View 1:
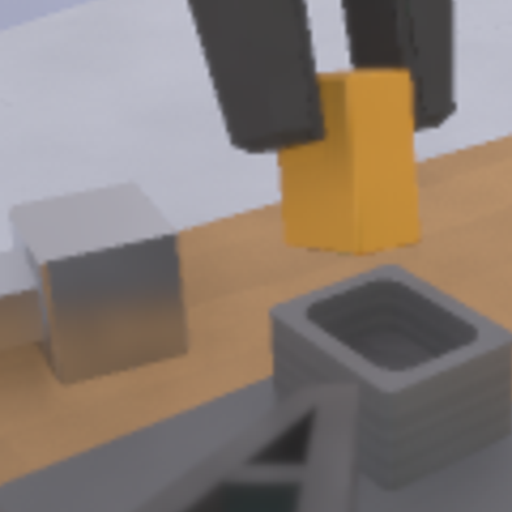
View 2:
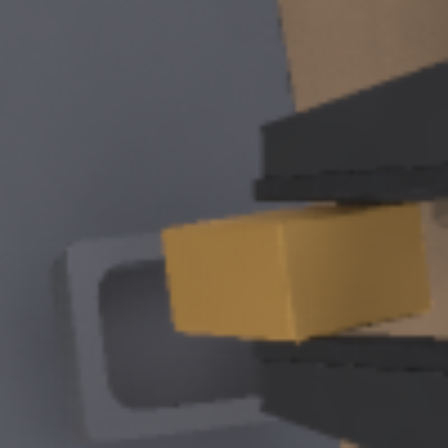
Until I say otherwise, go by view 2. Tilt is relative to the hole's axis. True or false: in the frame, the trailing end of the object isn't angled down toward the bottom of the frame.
False
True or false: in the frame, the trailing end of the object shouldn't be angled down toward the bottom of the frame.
True
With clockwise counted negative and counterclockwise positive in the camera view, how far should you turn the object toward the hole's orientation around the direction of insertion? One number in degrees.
-4°
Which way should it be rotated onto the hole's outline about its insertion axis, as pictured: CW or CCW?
CW
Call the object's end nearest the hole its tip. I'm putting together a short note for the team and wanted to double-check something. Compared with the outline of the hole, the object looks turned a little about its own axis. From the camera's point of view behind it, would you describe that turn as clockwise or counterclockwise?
Counterclockwise
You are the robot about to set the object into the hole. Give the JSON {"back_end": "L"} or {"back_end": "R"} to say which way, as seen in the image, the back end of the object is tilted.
{"back_end": "R"}
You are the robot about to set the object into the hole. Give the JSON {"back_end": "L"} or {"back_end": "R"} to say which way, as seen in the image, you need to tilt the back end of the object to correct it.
{"back_end": "L"}
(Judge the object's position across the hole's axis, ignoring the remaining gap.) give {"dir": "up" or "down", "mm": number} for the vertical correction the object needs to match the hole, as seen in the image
{"dir": "down", "mm": 5.9}
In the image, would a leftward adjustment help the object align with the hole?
Yes
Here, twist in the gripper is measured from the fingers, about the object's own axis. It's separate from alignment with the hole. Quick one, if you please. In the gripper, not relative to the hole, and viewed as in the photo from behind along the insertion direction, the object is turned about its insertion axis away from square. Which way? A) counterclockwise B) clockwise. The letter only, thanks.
A
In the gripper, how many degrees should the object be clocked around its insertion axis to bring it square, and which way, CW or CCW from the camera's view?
9° CW
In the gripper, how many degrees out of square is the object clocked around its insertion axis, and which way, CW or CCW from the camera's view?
9° CCW
